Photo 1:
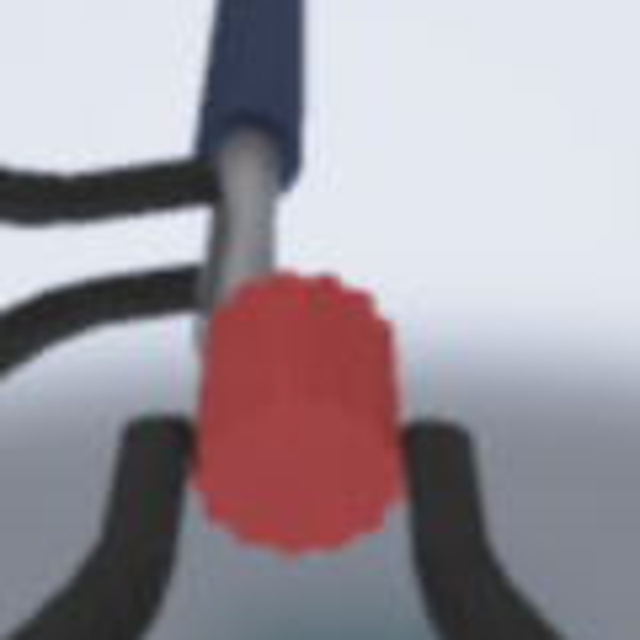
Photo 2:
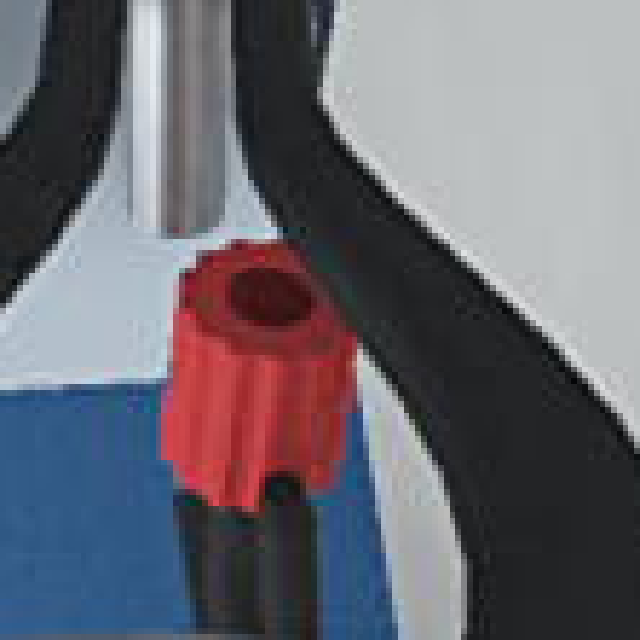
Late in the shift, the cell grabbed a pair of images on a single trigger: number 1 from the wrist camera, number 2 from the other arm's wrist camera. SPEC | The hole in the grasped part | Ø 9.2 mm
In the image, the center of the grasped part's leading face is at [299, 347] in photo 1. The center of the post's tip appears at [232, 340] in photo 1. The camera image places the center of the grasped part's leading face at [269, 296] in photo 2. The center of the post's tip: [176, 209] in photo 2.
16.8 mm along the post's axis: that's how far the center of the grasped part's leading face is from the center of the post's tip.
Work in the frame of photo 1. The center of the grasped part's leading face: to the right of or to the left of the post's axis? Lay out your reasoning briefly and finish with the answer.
Leading end at [299, 347], post at [232, 340]
Gap along the axis ≈ 16.8 mm
Pushed straight on, it lands at [301, 259]
Its miss has a component of 64.3 px to the right
Scale that way ≈ 9.28 px/mm
Offset = 64.3 / 9.28 = 6.9 mm
Answer: right
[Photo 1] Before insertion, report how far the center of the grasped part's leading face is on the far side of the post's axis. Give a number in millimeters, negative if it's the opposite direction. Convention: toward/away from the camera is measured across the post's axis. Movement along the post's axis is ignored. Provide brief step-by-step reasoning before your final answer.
Photo 1: leading end at [299, 347], post at [232, 340]
Photo 2: leading end at [269, 296], post at [176, 209]
Let g be the gap along the axis, d the offset away from photo 1's camera, and s the offset to the right in photo 1
s ≈ 6.9 mm
In photo 1 it looks 0.1 mm out along the axis: 0.55 g + 0.83 d - 0.03 s = 0.1
In photo 2 it looks 8.4 mm out along the axis: 0.81 g + 0.11 d - 0.58 s = 8.4
Solving: g = 16.8 mm, d = -10.7 mm
Answer: -10.7
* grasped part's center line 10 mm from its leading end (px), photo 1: [298, 414]
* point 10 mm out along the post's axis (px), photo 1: [227, 393]
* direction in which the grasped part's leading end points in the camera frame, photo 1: [-0.02, -0.60, 0.80]
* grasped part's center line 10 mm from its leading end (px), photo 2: [259, 376]
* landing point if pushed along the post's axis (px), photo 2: [276, 153]
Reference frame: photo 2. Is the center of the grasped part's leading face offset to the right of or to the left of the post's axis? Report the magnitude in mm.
9.0 mm right
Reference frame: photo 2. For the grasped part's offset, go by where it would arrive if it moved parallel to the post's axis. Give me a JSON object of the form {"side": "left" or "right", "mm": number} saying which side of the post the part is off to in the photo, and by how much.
{"side": "right", "mm": 9.0}
